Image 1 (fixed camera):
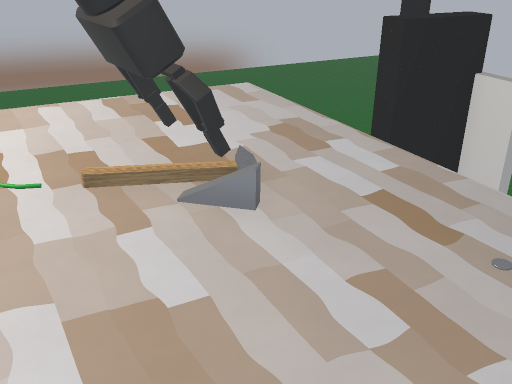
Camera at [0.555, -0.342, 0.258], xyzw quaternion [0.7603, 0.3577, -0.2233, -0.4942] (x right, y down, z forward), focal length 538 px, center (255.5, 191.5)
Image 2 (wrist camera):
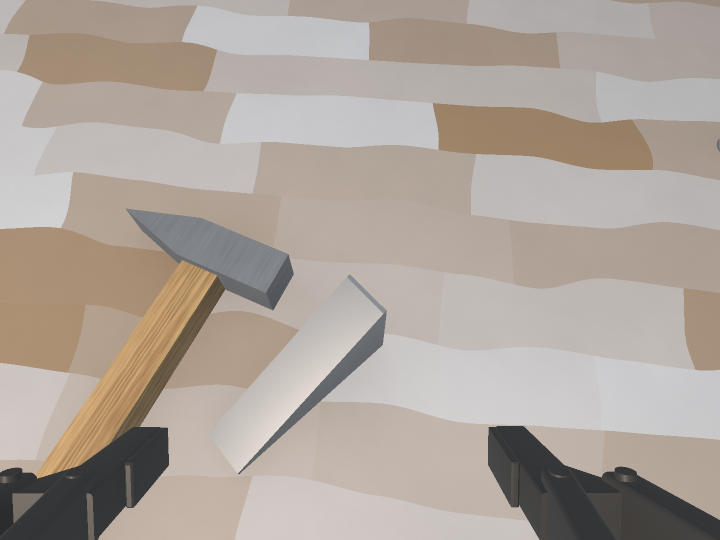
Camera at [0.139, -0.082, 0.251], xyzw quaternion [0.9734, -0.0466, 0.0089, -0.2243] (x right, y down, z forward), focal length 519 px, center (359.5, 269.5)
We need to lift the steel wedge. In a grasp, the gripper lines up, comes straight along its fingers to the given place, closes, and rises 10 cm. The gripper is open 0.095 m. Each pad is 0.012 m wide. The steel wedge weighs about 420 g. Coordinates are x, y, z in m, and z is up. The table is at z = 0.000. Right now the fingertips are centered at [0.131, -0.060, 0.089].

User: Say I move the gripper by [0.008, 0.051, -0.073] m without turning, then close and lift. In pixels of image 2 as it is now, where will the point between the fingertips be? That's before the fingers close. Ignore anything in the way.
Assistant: [346, 351]

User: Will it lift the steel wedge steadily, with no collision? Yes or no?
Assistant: Yes

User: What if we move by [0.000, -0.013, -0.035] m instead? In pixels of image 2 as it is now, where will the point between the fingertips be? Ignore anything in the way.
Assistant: [336, 499]

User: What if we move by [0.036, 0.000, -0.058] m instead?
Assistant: [426, 455]
